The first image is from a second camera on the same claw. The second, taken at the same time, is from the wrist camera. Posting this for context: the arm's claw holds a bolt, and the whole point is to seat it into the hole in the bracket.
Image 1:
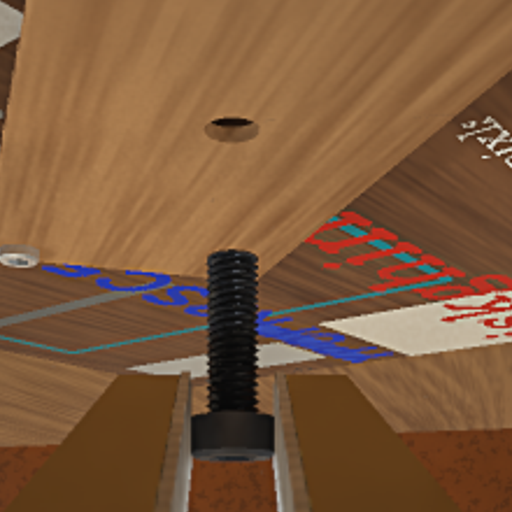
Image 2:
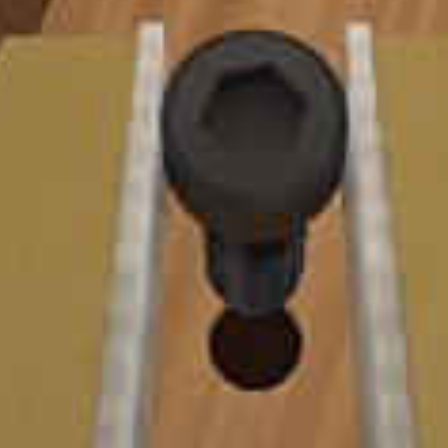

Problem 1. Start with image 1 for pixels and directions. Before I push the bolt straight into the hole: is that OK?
Yes. It's lined up and straight, so guide it straight in.
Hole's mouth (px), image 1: (232, 130)
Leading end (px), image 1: (232, 257)
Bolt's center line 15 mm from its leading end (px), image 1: (232, 387)
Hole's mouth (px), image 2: (255, 339)
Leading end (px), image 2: (254, 265)
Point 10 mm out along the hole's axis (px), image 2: (255, 294)
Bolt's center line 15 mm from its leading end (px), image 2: (254, 172)
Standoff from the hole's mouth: 15 mm
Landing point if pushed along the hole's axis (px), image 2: (254, 338)
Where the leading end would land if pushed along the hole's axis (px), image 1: (232, 130)
